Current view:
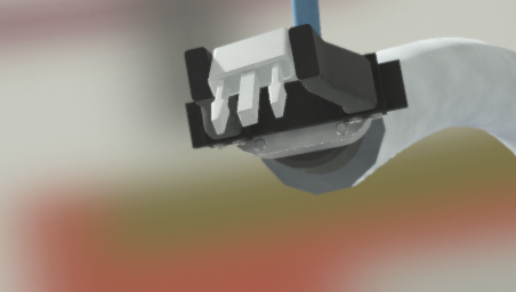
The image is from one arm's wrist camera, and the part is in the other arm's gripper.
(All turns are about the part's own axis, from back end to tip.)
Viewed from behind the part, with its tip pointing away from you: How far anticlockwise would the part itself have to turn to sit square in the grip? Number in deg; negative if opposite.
5

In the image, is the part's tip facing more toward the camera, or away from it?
toward

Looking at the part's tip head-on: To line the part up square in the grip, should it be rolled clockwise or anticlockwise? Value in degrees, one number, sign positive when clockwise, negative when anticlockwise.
5
